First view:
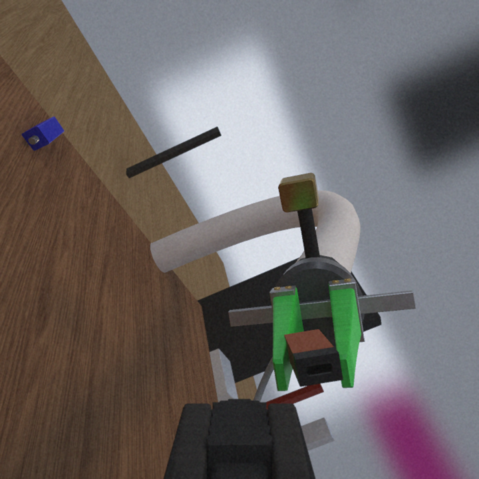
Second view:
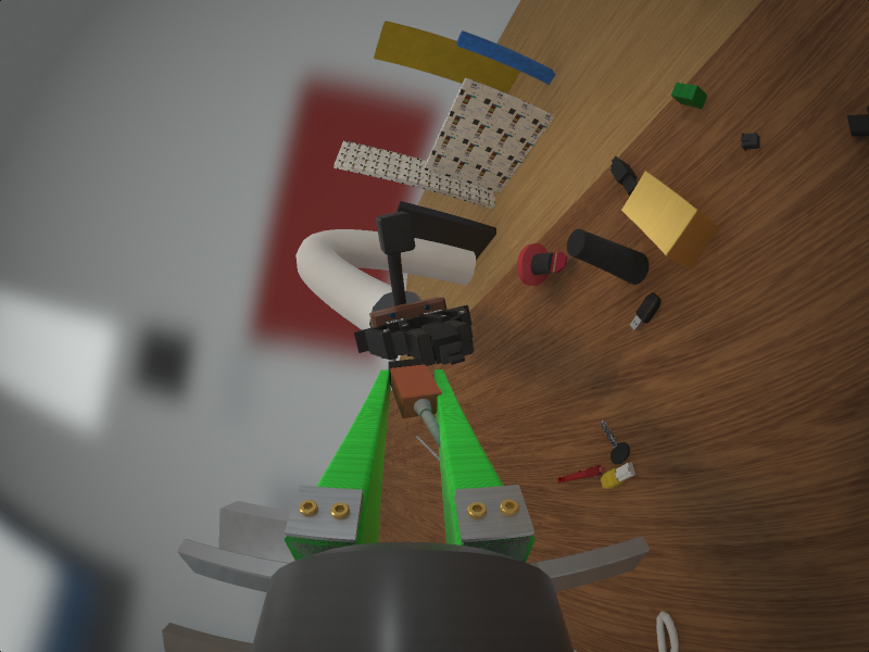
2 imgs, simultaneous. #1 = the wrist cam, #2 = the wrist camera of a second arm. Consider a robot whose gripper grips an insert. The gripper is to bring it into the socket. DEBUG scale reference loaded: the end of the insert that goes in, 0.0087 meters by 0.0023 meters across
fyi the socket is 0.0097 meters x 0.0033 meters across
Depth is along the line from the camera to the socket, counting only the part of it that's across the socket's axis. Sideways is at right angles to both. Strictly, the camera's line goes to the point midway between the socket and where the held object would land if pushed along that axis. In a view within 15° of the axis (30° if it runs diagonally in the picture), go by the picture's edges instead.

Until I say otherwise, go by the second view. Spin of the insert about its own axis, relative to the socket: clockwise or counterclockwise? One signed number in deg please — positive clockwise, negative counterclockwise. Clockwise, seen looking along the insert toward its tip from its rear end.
+9

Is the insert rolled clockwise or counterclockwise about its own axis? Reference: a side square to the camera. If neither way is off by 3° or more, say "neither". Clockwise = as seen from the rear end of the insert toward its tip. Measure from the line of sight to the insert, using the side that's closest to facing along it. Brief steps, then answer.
Across its tip, its midline runs from [451, 363] to [464, 359]
Square to the camera, that would run from [452, 365] to [463, 356]
So it's rolled about 27° counterclockwise
Final answer: Counterclockwise

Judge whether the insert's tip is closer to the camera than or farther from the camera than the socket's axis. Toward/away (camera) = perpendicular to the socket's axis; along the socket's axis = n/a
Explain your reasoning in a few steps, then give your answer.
The second view: tip at [458, 361], socket at [405, 369]
The first view: tip at [239, 401], socket at [319, 369]
Let g be the gap along the axis, d the offset away from the second view's camera, and s the offset to the right in the second view
s ≈ 26.9 mm
In the second view it looks -8.7 mm out along the axis: 0.5 g - 0.86 d + 0.13 s = -8.7
In the first view it looks -4.7 mm out along the axis: 0.41 g + 0.57 d - 0.71 s = -4.7
Solving: g = 8.5 mm, d = 19.1 mm
Final answer: Farther

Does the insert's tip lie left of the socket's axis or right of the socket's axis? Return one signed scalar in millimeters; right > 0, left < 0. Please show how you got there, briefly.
Tip at [458, 361], socket at [405, 369]
Gap along the axis ≈ 8.4 mm
Pushed straight in, it lands at [463, 367]
Its miss has a component of 50.2 px right
Scale that way ≈ 1.86 px/mm
Offset = 50.2 / 1.86 = 27.0 mm
Final answer: +27.0
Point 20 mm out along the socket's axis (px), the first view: [333, 392]
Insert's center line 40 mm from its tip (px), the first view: [239, 476]
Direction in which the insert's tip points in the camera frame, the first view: [0.00, -0.01, 1.00]
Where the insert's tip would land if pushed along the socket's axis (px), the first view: [239, 391]

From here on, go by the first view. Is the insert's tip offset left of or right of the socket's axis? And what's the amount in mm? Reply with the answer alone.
Left, 33.1 mm

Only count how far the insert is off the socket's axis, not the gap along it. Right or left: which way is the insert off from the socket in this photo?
It's off to the left.
